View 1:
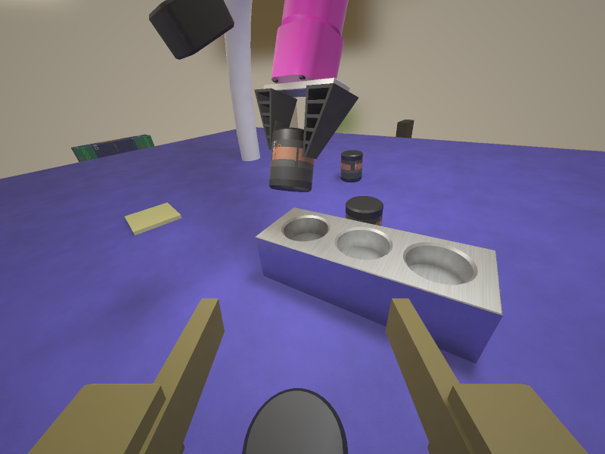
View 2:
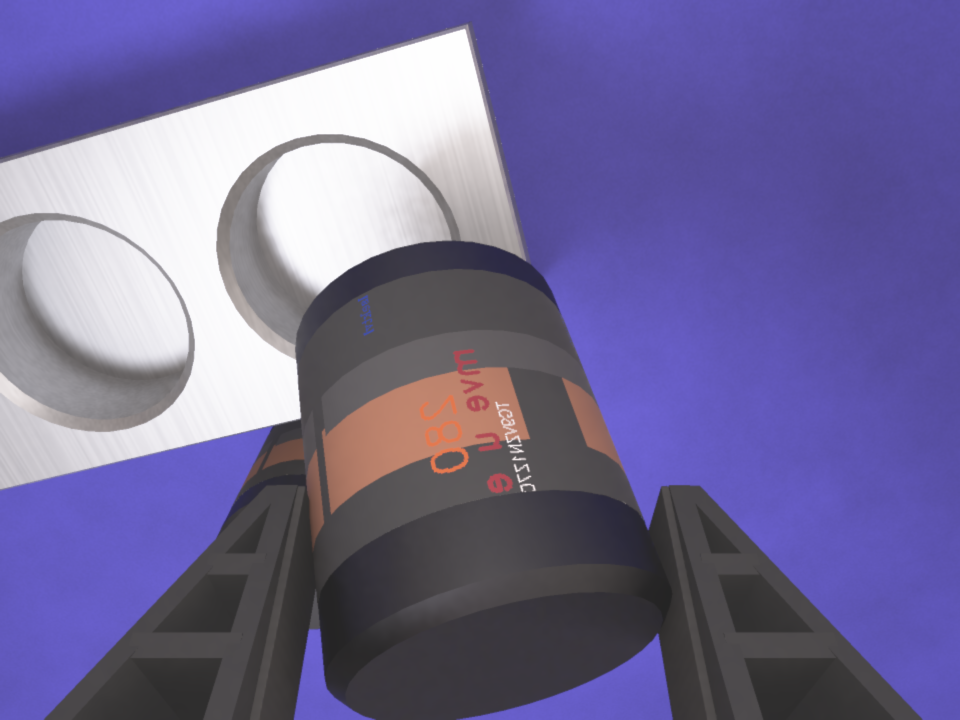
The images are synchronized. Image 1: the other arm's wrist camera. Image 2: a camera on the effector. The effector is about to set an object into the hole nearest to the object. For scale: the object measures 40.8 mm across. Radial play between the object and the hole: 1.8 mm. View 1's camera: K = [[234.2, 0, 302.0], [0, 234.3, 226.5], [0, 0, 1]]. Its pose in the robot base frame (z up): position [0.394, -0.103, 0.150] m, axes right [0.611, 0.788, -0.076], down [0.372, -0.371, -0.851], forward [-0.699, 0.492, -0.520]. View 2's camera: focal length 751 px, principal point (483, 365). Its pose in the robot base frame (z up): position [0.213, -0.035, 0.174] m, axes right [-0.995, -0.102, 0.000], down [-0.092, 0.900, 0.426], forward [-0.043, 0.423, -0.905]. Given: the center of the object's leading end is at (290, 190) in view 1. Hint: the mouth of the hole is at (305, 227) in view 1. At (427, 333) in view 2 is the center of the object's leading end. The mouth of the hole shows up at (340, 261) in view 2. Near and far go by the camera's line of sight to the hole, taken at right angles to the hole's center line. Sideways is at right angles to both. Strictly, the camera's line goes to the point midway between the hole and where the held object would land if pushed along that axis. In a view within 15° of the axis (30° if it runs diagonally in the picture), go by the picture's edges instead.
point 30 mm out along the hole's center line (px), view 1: (303, 199)
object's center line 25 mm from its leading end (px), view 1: (292, 163)
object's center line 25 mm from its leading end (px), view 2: (460, 466)
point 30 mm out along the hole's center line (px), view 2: (308, 317)
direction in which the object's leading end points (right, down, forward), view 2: [-0.22, -0.75, 0.62]
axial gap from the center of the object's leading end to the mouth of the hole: 3.3 cm
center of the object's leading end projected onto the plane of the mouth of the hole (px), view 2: (439, 267)
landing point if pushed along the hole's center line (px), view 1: (293, 220)

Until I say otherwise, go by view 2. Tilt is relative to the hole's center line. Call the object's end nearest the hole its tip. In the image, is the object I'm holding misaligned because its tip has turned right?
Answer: No

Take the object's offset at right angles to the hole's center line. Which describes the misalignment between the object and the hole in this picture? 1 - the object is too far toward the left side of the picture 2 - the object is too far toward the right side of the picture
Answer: 2

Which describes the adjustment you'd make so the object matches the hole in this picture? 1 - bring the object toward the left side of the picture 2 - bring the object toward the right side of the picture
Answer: 1

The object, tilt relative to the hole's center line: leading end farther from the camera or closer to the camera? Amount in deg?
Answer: 19° closer

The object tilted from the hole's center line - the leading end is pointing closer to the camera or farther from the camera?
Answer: closer
